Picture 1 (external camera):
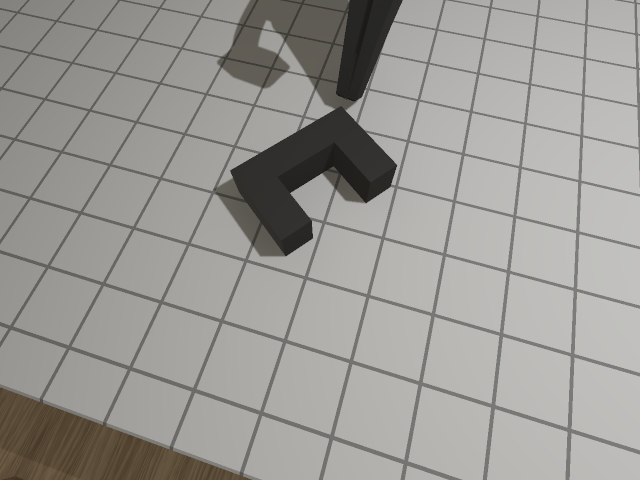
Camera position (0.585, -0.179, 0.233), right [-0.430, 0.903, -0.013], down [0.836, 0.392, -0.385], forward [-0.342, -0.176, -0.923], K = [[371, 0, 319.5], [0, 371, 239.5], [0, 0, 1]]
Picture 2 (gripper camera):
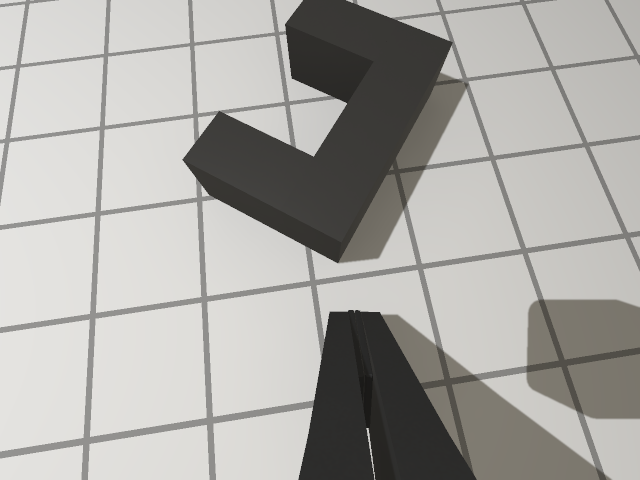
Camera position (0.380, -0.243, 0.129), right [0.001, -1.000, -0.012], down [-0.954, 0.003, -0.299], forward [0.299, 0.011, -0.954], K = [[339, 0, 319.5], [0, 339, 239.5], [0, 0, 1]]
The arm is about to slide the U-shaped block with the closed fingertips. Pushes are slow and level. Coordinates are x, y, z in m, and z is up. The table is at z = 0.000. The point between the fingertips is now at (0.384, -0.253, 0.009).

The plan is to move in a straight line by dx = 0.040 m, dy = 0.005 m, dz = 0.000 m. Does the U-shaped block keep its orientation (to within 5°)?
Yes

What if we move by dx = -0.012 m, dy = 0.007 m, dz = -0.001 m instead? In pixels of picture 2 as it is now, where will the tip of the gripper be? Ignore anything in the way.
(334, 369)

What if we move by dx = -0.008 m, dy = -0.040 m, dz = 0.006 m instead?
(480, 358)
